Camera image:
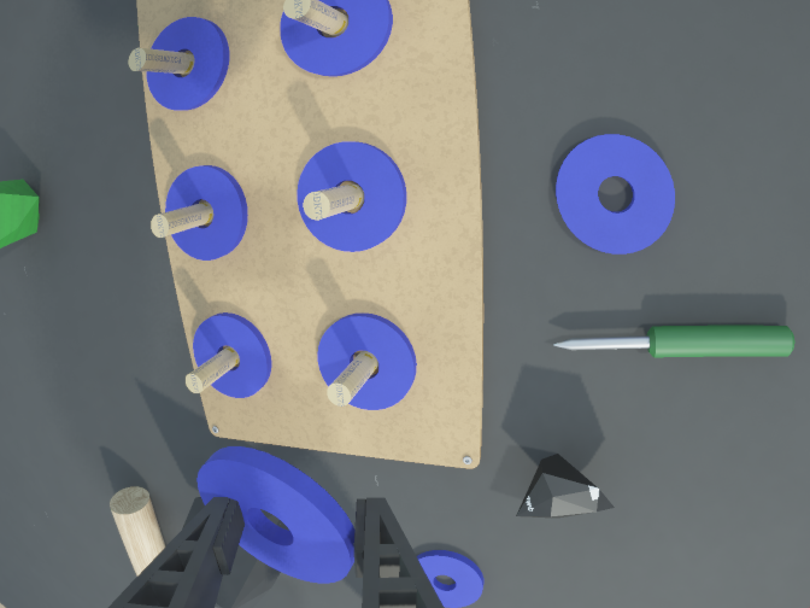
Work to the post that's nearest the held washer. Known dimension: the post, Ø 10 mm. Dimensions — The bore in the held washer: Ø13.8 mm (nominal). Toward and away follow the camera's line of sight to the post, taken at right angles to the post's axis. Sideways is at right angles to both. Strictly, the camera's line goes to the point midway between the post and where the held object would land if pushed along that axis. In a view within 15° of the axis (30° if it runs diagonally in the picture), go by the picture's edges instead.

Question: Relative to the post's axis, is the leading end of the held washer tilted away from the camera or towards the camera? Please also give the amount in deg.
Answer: 12° towards
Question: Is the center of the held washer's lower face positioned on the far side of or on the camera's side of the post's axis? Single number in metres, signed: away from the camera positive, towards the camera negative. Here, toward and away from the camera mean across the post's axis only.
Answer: -0.015
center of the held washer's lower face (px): [279, 513]
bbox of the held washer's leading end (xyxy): [208, 446, 359, 568]
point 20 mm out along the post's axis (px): [317, 420]
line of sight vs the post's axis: 36°
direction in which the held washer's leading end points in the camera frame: [0.41, -0.62, 0.67]
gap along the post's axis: 0.076 m
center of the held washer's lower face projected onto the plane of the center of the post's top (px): [376, 382]
